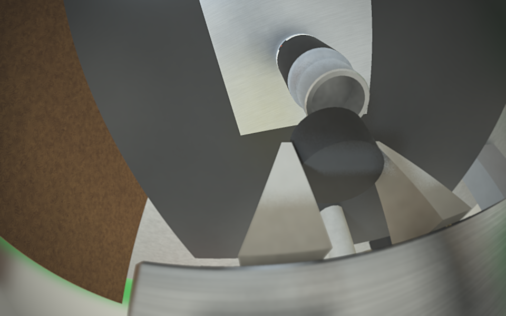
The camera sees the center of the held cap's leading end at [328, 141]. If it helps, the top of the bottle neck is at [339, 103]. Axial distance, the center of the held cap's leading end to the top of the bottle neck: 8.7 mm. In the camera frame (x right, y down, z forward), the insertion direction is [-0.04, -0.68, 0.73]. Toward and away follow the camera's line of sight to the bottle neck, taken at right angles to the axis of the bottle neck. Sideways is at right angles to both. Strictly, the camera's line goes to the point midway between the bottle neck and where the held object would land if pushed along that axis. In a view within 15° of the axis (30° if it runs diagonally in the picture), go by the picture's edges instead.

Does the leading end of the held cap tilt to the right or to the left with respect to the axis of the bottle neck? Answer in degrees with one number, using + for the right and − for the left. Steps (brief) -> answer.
Leading end at [328, 141]
20 mm back along its center line: [338, 167]
If it were straight, that would be at [341, 166]
The difference has a component of 2.6 px to the left
At about 1.99 px/mm, that's 2.6 / 1.99 = 1.3 mm
Its rear end leans asin(1.3 / 20) = 4° that way, so its leading end points to the right
So: 4
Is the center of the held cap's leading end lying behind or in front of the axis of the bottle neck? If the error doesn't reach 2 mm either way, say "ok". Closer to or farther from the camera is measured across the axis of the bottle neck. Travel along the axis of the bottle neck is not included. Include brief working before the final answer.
Leading end at [328, 141], bottle neck at [339, 103]
Gap along the axis ≈ 8.7 mm
Pushed straight on, it lands at [324, 132]
Its miss has a component of 16.7 px away from the viewer
Scale that way ≈ 1.38 px/mm
Offset = 16.7 / 1.38 = 12.1 mm
So: Behind
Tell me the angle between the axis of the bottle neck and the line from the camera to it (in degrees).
37
